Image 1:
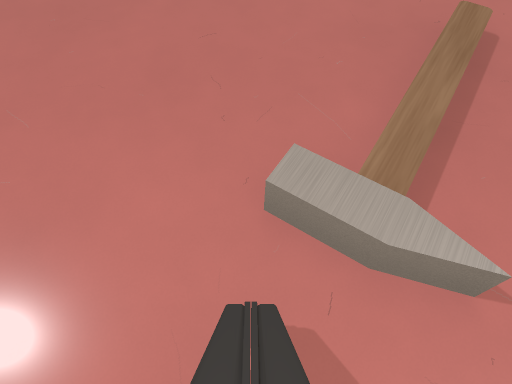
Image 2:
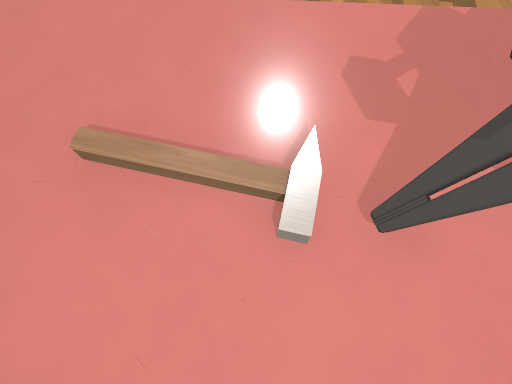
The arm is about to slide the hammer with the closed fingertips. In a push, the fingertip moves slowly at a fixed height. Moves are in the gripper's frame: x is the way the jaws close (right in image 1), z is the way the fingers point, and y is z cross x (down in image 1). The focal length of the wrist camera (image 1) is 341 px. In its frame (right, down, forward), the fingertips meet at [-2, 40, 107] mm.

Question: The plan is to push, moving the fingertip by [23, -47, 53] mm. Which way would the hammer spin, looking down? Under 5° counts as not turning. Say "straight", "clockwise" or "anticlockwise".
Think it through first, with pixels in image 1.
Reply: The push goes from [250, 320] to [307, 147].
In image 1, it goes mostly up.
The center of mass is at [365, 198]. Projected to the push's height, it's at [367, 194].
The push's line passes left of the center of mass.
Pushing up, left of the center of mass, turns it clockwise.
Answer: clockwise
